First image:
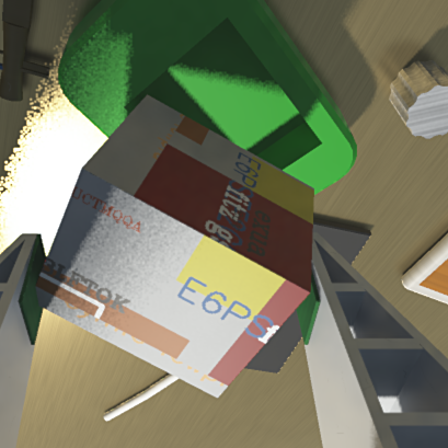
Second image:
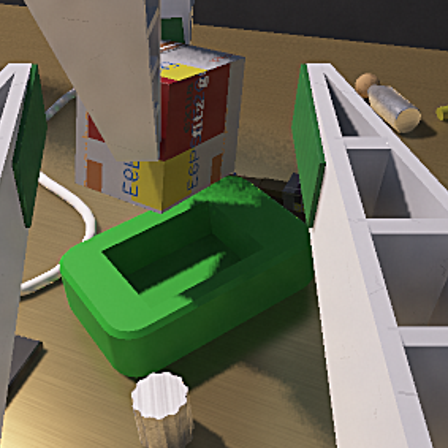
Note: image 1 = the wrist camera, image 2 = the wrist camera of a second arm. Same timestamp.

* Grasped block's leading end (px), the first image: x=199, y=198
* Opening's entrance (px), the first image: x=225, y=125
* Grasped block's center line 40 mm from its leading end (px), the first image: x=164, y=280
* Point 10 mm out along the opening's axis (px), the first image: x=228, y=142
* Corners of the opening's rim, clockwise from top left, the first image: x=123, y=107, x=227, y=17, x=322, y=143, x=224, y=208
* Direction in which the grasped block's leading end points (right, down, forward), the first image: [0.23, -0.57, 0.79]
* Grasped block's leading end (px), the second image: x=157, y=177
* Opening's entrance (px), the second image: x=181, y=249
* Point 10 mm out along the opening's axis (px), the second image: x=178, y=229
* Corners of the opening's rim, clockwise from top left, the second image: x=101, y=251, x=207, y=199, x=265, y=247, x=150, y=308
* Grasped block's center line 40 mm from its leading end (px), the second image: x=163, y=75
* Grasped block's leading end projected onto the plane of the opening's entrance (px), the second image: x=166, y=234
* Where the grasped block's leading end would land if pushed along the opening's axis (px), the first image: x=195, y=147
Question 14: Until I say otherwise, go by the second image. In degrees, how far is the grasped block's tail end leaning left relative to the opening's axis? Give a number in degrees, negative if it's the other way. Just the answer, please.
-12
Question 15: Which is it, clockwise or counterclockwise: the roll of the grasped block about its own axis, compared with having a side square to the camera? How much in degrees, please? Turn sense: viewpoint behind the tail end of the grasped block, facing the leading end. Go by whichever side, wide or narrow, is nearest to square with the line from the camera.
Clockwise, 34 degrees
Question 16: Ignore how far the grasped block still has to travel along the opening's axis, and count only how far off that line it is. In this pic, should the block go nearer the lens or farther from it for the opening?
Nearer
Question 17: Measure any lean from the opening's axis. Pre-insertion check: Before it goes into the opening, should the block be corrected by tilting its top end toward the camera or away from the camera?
Its top end should be tilted 11° toward the camera.
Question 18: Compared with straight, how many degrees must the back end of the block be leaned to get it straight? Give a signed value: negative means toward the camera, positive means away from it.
-11°
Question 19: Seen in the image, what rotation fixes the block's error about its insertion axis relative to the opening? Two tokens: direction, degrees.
clockwise 25
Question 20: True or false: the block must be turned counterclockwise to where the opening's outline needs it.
False
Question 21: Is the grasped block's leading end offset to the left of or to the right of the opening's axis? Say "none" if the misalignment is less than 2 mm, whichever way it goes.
Left
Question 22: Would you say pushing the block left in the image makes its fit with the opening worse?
Yes
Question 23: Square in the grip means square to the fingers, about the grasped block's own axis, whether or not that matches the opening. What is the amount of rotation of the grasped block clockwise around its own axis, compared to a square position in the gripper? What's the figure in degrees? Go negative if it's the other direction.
25
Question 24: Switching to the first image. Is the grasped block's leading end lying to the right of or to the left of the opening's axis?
Left
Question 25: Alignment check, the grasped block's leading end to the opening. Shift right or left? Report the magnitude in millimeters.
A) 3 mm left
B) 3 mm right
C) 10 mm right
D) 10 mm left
C
